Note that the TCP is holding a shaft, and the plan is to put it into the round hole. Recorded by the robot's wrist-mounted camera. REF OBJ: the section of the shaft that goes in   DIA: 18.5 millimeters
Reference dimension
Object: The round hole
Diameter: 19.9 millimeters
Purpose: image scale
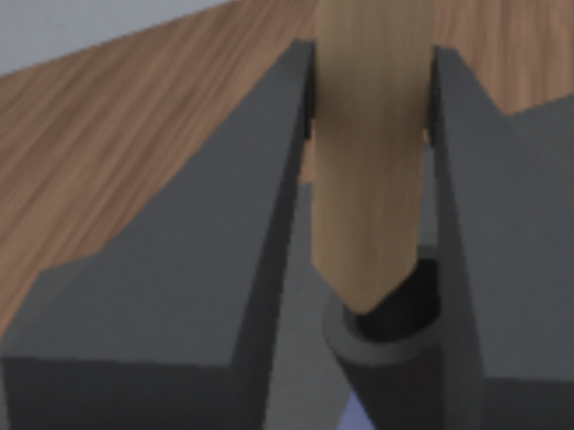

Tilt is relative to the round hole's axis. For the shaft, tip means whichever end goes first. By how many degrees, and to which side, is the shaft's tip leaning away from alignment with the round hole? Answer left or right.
23.5 degrees, left
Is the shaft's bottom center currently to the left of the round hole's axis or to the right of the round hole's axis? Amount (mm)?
left, 7.2 mm
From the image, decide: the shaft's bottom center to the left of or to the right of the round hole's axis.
left
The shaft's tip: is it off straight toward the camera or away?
Away, by 10.0°.
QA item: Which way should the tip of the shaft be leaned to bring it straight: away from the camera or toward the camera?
The tip should be leaned 10.0° toward the camera.
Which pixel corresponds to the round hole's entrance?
(401, 291)
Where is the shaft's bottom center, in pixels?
(361, 302)
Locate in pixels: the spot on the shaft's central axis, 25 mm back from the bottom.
(367, 186)
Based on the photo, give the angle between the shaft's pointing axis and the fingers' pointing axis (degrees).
90.0°
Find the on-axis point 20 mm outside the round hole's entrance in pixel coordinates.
(358, 206)
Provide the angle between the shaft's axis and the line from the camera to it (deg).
47.1°
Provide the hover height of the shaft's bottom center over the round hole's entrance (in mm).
2.2 mm
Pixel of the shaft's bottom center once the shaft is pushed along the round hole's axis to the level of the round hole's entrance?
(365, 311)
